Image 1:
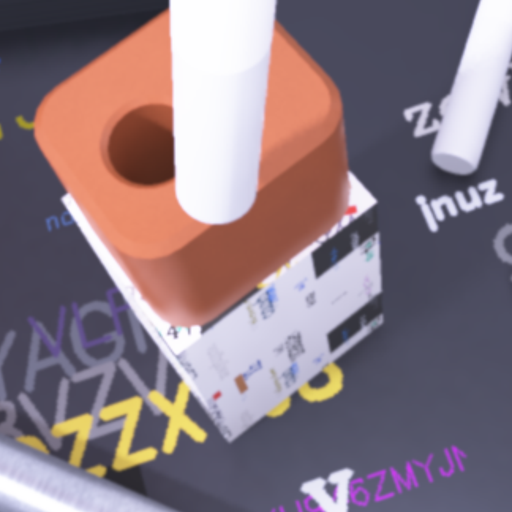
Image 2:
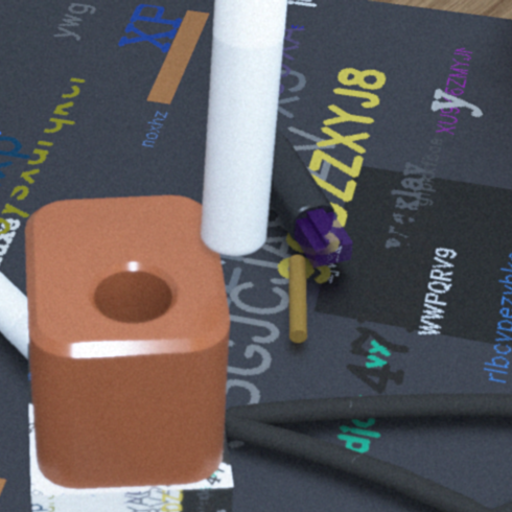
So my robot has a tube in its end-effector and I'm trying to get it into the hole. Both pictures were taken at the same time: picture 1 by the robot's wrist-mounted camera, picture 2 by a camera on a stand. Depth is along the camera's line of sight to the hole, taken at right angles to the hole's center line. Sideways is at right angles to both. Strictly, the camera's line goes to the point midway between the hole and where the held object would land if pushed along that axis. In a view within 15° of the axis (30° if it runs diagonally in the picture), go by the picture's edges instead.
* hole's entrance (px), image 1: [150, 140]
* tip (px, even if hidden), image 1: [216, 190]
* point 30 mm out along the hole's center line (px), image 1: [110, 48]
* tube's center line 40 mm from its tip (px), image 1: [221, 37]
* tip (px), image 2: [232, 240]
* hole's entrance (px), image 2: [133, 292]
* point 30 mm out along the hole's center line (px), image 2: [132, 165]
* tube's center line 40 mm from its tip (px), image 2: [247, 39]
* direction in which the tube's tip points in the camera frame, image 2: [0.00, 0.84, 0.55]
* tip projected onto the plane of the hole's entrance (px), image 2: [230, 281]
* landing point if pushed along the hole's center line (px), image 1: [225, 216]
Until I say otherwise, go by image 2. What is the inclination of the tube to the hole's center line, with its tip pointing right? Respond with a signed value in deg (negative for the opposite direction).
-1
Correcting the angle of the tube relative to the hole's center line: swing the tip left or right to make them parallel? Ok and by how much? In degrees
right, 1 degree
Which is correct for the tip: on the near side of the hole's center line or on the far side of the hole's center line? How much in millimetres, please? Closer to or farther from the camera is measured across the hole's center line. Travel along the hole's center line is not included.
far side, 3.6 mm
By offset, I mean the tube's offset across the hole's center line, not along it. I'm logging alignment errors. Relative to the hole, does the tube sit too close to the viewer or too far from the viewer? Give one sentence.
It sits too far from the viewer.
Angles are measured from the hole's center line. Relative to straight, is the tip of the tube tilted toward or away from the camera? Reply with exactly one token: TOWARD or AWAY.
TOWARD
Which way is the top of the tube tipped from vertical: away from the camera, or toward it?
away
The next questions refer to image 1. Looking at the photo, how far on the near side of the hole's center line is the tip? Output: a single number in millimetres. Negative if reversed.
17.3
